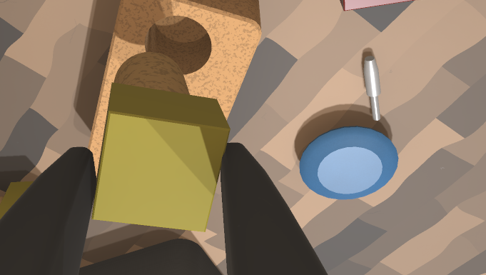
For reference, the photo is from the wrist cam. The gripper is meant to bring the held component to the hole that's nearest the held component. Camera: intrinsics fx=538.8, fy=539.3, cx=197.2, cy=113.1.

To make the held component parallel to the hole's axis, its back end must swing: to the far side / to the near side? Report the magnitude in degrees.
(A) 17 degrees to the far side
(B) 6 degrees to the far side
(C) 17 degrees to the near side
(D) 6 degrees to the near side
A
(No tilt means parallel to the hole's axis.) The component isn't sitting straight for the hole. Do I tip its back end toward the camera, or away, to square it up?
Away
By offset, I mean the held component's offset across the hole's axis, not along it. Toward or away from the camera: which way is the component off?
Away from the camera
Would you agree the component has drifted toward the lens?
No
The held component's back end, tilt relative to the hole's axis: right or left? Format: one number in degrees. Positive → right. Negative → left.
7
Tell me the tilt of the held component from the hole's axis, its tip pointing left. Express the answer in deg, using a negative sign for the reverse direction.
7
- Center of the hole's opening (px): [178, 46]
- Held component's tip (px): [149, 86]
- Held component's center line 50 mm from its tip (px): [155, 133]
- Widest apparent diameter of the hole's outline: 67 px
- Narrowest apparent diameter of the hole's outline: 59 px
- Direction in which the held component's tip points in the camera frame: [-0.12, -0.36, 0.93]
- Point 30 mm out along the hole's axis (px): [171, 82]
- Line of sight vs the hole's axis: 30 degrees
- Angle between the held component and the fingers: 11 degrees
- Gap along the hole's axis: 25.2 mm
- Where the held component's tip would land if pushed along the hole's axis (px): [156, 56]
